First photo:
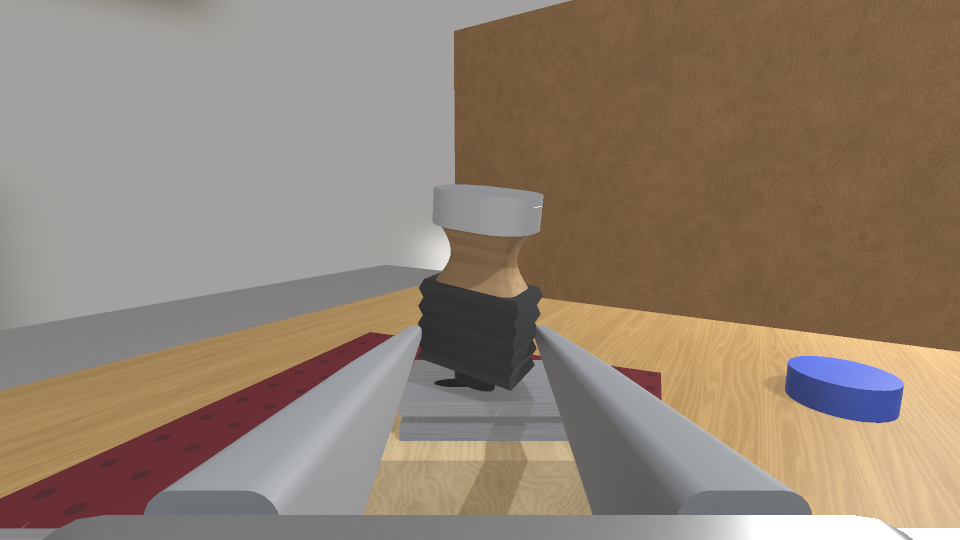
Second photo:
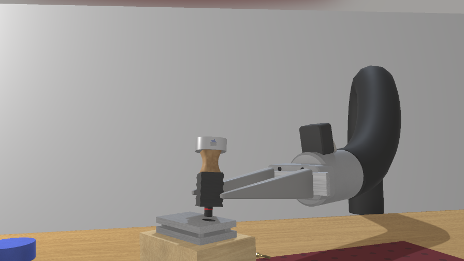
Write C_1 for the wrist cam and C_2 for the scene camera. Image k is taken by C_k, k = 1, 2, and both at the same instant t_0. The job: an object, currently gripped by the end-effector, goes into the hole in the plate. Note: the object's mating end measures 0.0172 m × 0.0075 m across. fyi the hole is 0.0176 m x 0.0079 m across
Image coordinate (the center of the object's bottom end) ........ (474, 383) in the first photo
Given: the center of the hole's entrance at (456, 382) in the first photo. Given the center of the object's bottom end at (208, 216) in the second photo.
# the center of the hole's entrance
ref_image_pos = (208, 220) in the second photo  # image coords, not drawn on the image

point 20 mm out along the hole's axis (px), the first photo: (456, 333)
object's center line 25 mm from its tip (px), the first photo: (478, 322)
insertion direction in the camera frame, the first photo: [0.00, 0.99, 0.15]
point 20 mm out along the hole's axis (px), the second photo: (208, 197)
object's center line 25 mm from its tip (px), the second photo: (209, 189)
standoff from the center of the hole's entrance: 1.7 mm
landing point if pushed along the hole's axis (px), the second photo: (208, 218)
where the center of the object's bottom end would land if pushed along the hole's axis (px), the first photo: (474, 387)
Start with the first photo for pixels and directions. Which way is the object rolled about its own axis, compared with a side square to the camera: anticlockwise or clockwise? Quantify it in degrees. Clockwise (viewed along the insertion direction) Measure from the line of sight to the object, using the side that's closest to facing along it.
27.5° clockwise
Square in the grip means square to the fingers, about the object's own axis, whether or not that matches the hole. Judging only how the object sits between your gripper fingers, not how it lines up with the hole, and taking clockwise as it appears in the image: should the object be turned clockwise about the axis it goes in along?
No
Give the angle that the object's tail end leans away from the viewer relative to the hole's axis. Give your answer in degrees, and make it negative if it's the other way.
-7.5
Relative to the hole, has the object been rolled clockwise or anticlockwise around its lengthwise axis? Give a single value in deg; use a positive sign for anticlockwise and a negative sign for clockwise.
-29.0
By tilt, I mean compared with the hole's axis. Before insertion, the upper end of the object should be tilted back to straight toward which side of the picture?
Left
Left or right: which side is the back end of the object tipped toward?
Right
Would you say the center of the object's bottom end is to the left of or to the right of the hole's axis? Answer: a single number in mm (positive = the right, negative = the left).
6.7
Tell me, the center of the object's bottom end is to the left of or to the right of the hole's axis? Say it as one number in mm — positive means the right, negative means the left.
6.7
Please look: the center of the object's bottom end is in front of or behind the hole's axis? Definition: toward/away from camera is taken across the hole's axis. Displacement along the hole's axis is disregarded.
in front
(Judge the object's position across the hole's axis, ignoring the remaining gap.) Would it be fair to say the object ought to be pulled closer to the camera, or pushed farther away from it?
pushed
